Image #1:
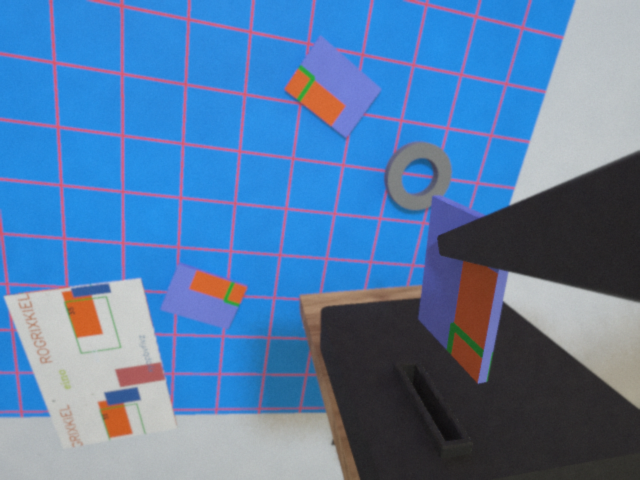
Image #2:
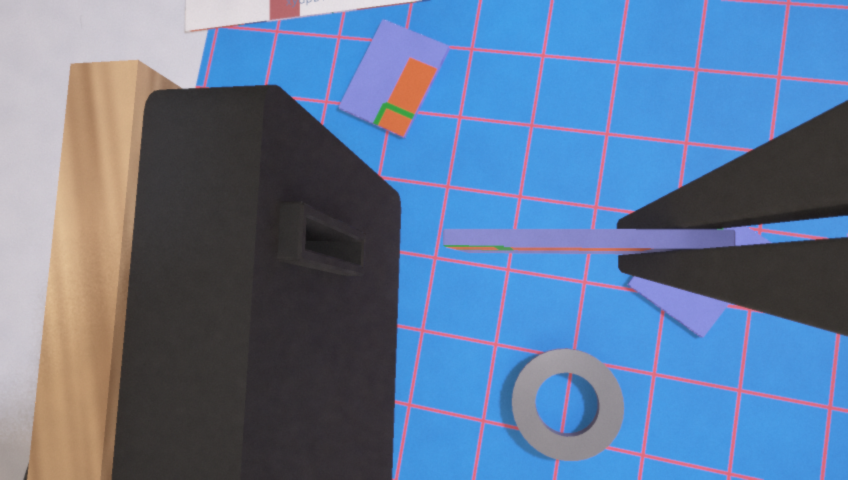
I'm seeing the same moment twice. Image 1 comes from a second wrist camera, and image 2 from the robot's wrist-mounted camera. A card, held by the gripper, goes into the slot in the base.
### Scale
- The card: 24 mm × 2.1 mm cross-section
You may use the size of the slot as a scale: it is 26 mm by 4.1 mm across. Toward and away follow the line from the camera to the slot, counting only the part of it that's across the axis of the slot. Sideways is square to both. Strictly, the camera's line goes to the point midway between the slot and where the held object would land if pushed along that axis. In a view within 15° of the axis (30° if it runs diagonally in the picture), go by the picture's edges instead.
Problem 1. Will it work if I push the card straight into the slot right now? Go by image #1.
No. Roll the card 4 degrees clockwise, as seen from its rear end. Shift the card 3 mm left and 4 mm to the far side. Then guide it straight in.
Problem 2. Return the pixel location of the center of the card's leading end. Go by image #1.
[448, 347]
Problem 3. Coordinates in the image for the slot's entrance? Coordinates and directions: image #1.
[428, 397]
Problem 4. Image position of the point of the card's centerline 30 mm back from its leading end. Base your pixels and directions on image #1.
[467, 219]
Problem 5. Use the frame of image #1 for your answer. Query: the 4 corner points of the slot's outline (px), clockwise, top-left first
[401, 364], [415, 363], [462, 437], [445, 440]
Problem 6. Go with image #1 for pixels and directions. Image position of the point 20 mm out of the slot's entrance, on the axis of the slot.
[437, 329]
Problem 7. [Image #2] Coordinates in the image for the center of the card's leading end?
[456, 242]
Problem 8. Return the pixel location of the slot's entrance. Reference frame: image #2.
[338, 244]
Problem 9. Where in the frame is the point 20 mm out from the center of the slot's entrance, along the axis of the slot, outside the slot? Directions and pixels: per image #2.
[471, 245]
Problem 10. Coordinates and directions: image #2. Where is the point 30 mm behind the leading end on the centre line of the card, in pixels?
[689, 243]
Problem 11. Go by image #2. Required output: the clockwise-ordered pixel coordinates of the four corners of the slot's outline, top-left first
[307, 216], [363, 241], [362, 265], [306, 248]
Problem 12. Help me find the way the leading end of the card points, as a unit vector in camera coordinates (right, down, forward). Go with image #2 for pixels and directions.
[-0.98, -0.01, 0.19]
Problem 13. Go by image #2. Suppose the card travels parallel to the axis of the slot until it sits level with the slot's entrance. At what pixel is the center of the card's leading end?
[327, 241]
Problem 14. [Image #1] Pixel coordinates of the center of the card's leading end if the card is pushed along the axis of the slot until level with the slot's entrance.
[438, 412]
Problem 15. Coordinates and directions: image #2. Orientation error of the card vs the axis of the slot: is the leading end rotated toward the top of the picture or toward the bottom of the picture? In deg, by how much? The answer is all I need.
0 degrees
